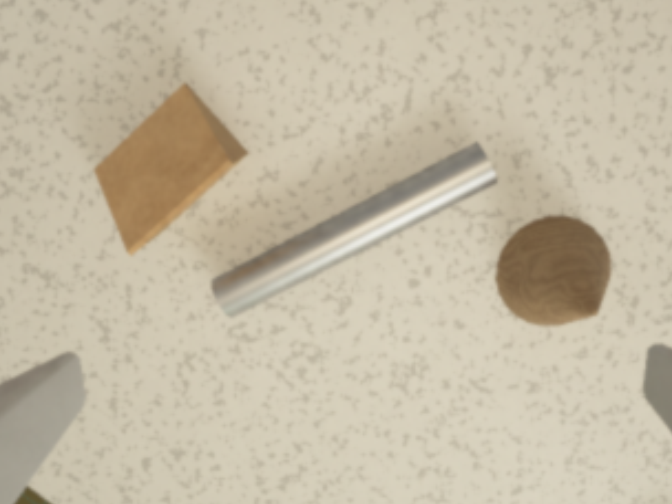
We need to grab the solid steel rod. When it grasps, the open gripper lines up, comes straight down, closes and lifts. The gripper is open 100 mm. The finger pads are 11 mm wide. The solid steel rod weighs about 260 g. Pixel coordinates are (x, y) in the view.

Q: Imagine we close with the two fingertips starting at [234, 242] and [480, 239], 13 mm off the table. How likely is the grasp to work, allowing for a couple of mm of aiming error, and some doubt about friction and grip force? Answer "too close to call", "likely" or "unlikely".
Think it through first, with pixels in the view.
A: Way in: clear.
The fingers overlap it by 6 mm from their tips.
They meet a corner or a slope.
That's too steep for friction to hold.
Answer: unlikely
